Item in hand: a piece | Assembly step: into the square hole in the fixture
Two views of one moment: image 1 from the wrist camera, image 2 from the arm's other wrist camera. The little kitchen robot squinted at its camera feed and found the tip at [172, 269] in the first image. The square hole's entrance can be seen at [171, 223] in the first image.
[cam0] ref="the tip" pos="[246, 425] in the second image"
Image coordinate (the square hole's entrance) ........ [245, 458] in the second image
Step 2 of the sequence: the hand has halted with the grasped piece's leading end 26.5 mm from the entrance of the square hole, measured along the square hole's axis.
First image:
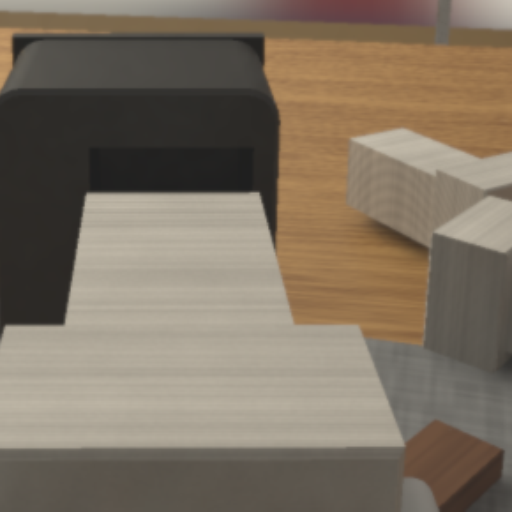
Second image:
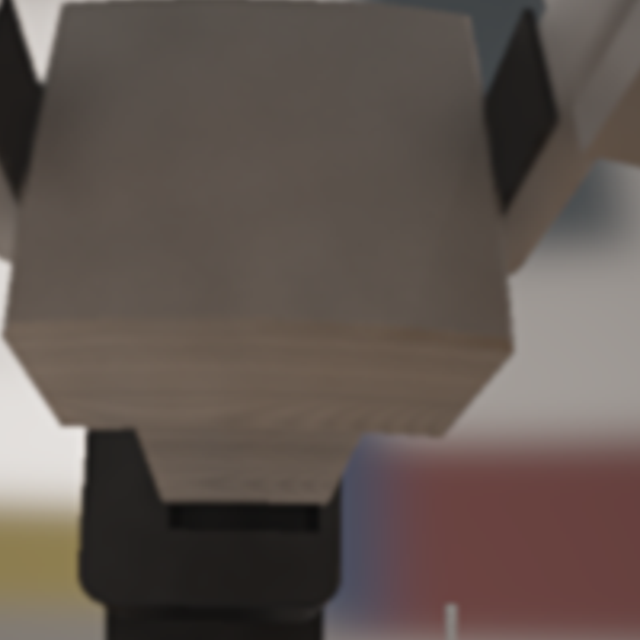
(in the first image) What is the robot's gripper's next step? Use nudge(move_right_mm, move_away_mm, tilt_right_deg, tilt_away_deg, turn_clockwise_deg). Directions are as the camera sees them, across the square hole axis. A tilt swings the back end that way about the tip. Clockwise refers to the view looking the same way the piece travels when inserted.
nudge(0.0, 0.3, 0, 0, 0)
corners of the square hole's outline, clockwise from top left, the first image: [88, 147], [253, 147], [249, 297], [91, 297]
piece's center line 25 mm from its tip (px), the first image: [174, 324]
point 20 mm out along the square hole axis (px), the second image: [246, 435]
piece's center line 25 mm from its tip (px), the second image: [248, 385]
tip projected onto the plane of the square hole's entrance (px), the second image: [245, 457]
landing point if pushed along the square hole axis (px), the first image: [171, 222]
